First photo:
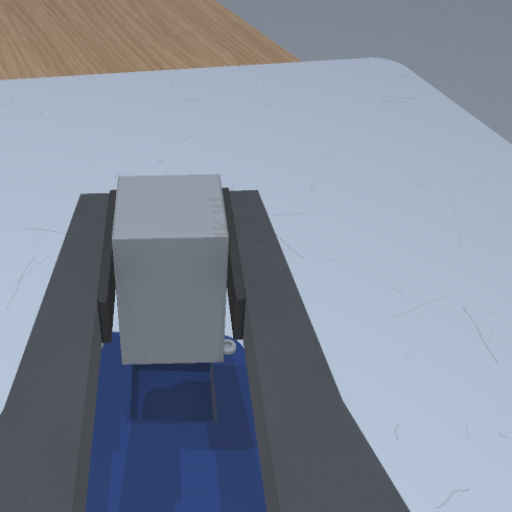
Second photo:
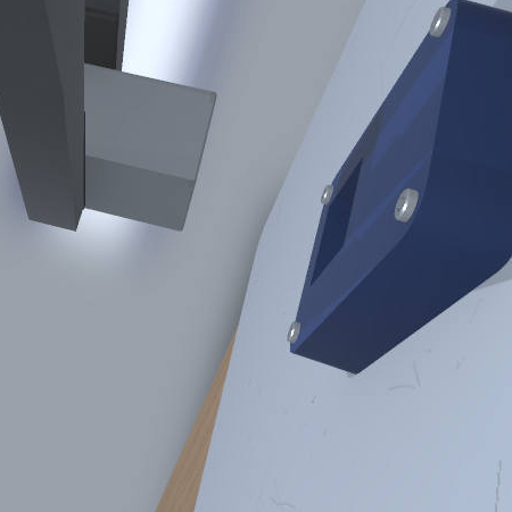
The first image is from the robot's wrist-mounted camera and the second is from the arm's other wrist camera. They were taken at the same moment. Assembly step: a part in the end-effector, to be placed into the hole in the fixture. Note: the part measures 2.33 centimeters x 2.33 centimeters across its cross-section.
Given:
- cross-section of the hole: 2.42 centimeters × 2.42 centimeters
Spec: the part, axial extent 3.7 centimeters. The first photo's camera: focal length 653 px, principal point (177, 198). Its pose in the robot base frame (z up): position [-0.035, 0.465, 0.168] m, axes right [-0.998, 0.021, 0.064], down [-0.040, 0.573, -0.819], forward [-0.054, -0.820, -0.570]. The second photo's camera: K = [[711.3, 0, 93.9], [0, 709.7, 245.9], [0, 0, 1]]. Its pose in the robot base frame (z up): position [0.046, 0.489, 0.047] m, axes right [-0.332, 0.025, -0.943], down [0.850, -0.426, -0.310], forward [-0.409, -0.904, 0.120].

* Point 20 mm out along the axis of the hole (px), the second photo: (253, 198)
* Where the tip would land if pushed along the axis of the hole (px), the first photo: (164, 416)
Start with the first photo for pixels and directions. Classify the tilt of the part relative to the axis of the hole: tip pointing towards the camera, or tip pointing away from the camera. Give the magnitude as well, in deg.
0°
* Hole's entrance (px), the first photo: (173, 384)
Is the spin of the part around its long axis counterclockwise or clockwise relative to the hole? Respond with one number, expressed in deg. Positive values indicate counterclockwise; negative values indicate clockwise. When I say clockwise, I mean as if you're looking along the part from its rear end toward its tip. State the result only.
0
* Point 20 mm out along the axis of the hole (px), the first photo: (177, 336)
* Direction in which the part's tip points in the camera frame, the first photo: [0.01, 0.83, 0.56]
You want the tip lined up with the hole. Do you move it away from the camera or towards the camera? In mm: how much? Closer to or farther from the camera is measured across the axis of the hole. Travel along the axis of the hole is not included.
Away, 11.2 mm
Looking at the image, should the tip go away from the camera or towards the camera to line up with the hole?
Away
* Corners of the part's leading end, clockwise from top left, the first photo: (128, 297), (214, 295), (221, 362), (124, 364)
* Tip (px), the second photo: (199, 164)
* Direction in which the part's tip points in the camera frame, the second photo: [0.97, 0.24, -0.10]
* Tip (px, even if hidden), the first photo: (172, 328)
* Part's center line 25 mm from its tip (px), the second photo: (93, 139)
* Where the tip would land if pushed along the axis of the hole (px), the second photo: (350, 211)
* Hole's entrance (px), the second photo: (335, 224)
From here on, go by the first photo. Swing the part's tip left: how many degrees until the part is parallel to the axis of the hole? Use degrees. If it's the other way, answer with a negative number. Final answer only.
4
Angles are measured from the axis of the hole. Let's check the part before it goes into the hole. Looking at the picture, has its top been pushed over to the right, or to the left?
Left
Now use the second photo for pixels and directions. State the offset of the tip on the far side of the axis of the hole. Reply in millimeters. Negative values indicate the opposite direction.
-10.7
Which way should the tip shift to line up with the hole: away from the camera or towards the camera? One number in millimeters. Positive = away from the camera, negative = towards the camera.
10.7
